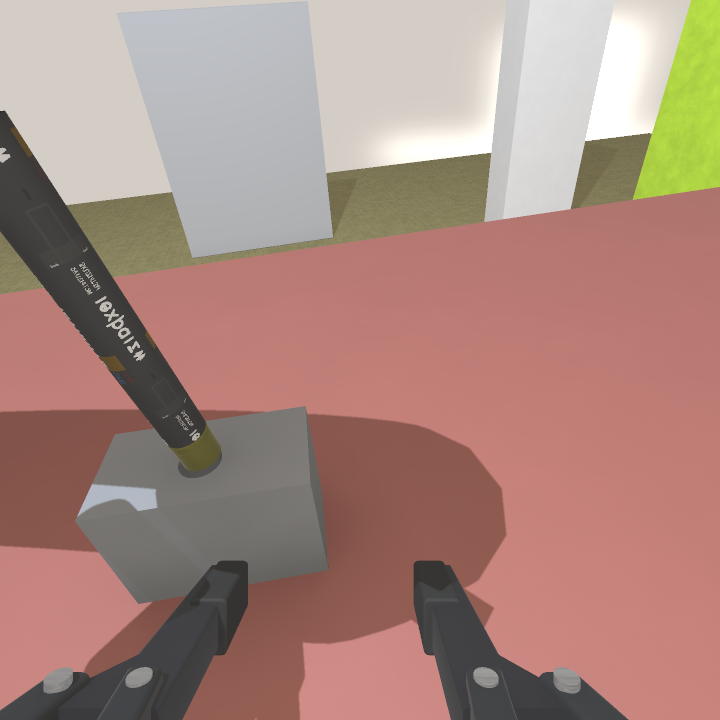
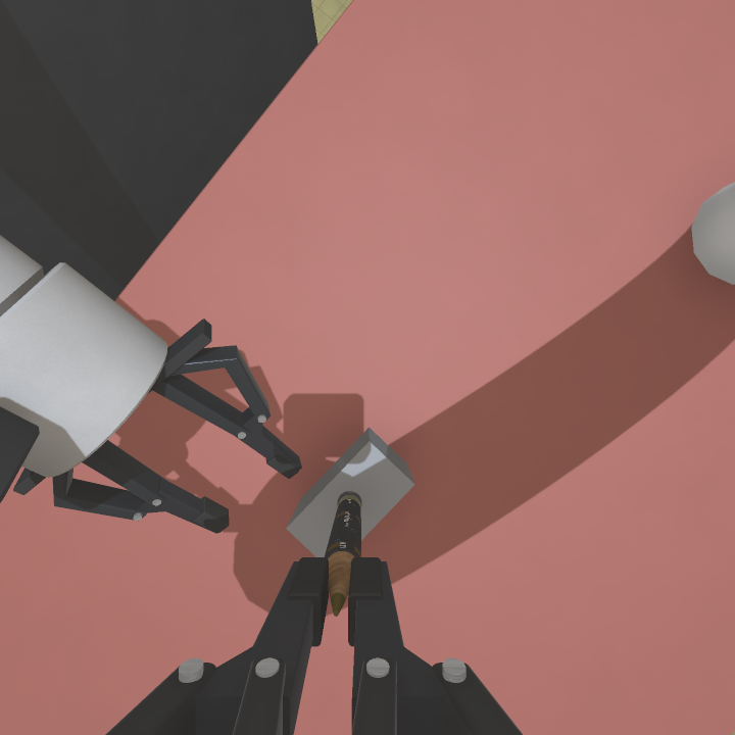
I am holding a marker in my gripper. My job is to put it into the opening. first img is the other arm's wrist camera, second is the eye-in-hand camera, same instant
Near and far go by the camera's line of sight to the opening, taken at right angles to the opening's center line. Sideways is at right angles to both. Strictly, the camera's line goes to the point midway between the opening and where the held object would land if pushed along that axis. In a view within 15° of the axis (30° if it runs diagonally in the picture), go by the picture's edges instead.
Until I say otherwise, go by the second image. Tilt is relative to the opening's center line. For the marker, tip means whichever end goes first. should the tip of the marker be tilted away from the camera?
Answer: no
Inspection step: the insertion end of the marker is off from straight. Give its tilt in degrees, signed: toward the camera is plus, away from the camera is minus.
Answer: -9°
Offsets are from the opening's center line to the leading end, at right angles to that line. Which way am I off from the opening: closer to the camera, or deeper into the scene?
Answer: Deeper into the scene.
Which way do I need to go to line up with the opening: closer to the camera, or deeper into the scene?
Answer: Closer to the camera.
